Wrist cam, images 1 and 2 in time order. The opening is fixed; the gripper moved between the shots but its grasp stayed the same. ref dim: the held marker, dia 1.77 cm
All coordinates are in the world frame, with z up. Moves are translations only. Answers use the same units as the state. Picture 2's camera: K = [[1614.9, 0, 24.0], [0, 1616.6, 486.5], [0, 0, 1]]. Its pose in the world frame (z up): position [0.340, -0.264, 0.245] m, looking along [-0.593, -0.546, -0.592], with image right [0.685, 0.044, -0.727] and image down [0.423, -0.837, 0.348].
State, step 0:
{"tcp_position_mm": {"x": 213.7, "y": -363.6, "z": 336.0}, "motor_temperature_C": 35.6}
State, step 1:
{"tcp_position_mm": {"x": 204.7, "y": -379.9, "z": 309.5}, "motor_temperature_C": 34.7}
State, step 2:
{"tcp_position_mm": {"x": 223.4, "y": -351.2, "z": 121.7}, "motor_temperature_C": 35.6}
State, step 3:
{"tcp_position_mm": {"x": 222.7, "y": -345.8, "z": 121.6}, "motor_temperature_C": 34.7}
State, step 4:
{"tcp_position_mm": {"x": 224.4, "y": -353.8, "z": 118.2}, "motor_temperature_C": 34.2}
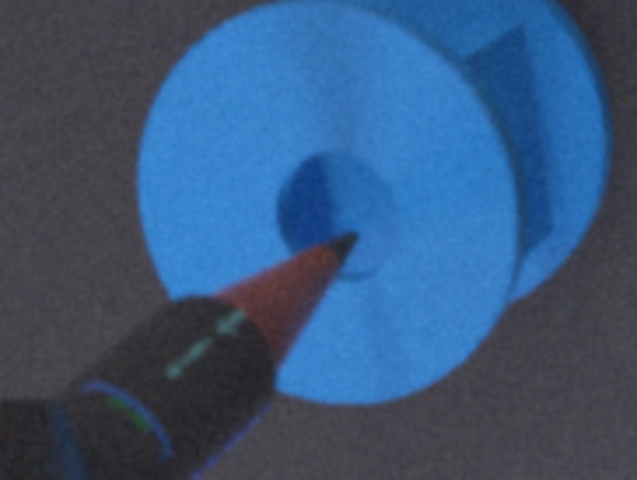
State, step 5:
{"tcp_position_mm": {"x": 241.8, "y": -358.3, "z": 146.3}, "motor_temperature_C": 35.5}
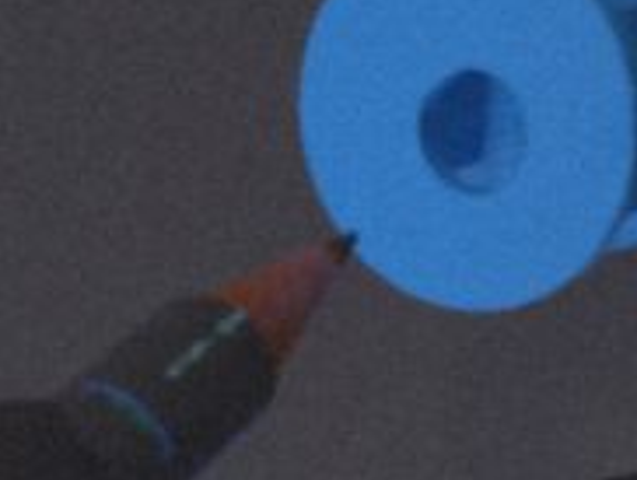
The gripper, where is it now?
{"x": 241.8, "y": -358.3, "z": 146.3}
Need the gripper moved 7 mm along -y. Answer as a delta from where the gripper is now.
{"x": 0.0, "y": -7.0, "z": 0.0}
